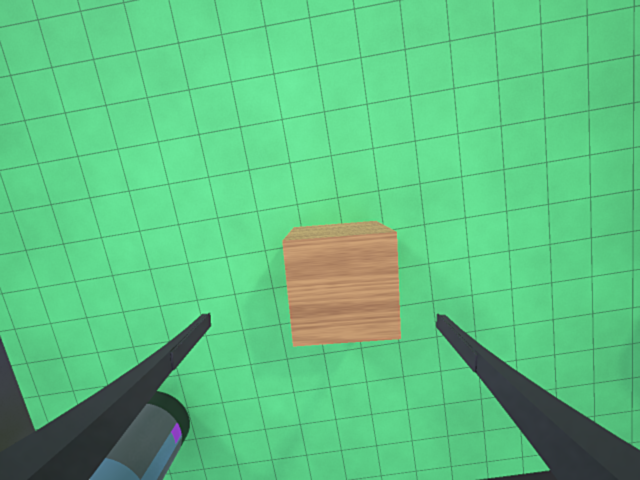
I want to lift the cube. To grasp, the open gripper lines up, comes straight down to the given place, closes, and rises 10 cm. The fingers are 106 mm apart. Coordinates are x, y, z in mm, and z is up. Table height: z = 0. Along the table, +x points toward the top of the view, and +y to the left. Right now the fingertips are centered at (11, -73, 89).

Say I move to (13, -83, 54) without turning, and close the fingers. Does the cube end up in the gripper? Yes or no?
Yes

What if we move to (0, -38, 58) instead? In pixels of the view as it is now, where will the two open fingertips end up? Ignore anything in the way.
(172, 314) and (353, 314)

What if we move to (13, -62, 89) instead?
(186, 313) and (411, 314)
